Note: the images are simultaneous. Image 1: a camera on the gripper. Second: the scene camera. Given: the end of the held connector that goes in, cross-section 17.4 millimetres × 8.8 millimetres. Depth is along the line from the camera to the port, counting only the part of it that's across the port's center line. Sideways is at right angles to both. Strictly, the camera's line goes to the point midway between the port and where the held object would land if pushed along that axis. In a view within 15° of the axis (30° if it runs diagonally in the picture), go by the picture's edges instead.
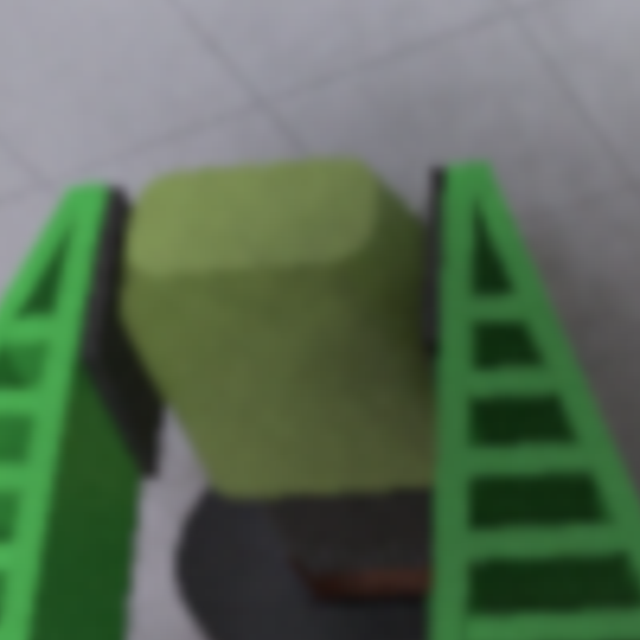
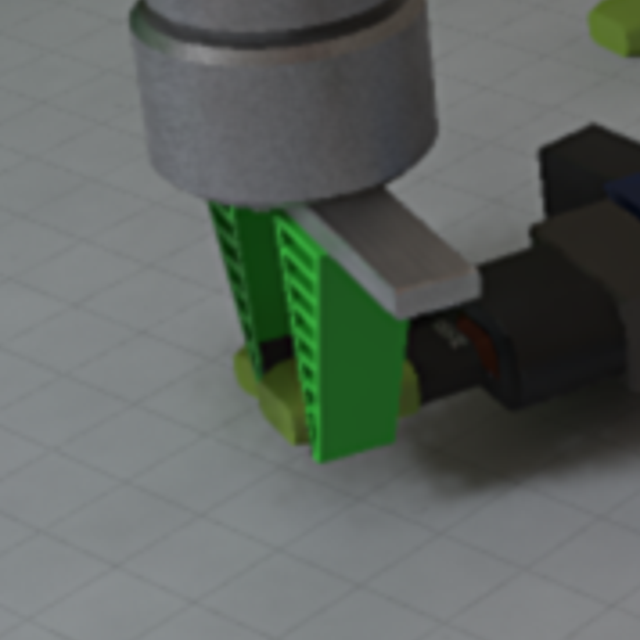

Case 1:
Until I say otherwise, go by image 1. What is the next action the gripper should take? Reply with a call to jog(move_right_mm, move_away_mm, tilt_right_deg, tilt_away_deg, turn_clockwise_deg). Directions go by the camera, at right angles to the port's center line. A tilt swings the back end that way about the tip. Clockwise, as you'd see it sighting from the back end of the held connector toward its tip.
jog(0.0, -0.2, 0, 0, 0)
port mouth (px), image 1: (387, 547)
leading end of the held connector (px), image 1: (379, 527)
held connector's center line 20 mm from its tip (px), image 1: (325, 400)
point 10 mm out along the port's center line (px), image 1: (363, 490)
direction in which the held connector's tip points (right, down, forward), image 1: [0.06, 0.67, 0.74]
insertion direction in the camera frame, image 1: [0.06, 0.67, 0.74]
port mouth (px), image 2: (477, 343)
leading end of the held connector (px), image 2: (462, 349)
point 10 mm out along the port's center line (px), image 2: (434, 357)
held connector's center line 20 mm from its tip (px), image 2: (376, 378)
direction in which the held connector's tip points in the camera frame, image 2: [0.85, -0.33, 0.41]
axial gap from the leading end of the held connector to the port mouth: 3 mm
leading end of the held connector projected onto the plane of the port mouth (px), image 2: (477, 344)
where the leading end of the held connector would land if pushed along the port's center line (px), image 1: (387, 546)
